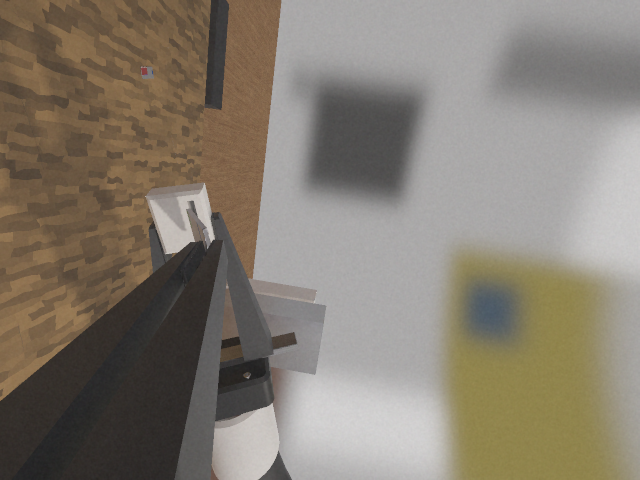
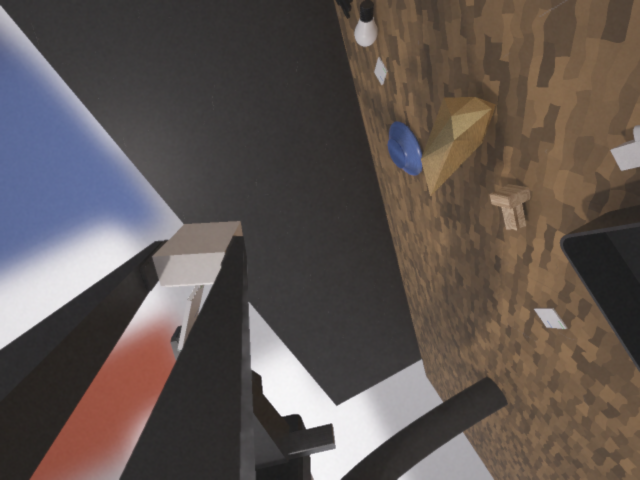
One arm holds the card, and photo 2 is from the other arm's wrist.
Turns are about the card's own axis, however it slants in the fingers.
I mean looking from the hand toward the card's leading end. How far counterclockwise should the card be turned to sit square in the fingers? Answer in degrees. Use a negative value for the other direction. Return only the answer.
0
